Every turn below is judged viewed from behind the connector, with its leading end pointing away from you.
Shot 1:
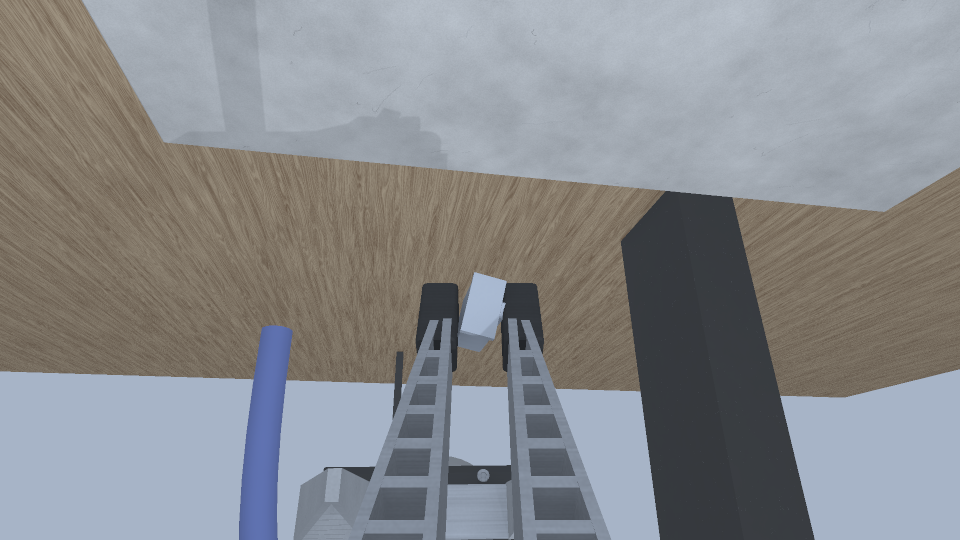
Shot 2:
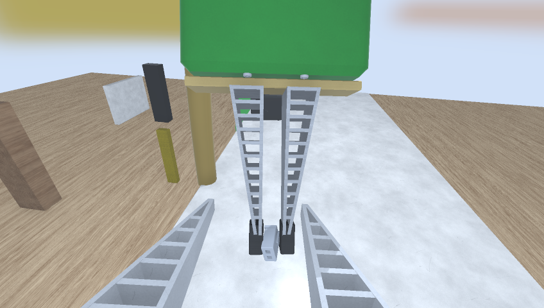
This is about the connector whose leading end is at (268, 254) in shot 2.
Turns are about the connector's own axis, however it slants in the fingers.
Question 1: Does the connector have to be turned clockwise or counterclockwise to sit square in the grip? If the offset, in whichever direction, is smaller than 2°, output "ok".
Counterclockwise
